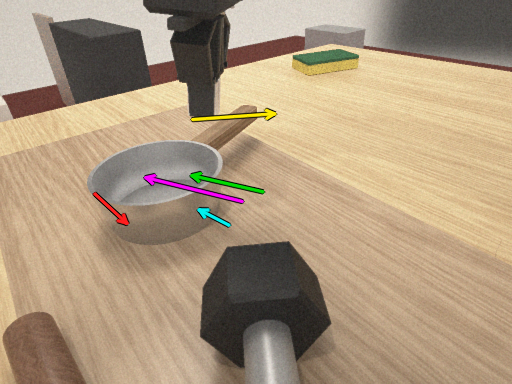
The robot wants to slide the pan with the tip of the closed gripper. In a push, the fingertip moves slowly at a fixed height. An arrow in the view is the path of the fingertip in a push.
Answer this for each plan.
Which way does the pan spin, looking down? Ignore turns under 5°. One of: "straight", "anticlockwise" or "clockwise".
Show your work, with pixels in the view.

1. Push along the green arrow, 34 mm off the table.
Center of mass: (170, 187)
Path: (262, 191) to (192, 175)
Looking along the push, its line passes 2 mm right of the center of mass.
That leaves almost no lever to turn it.
Answer: straight
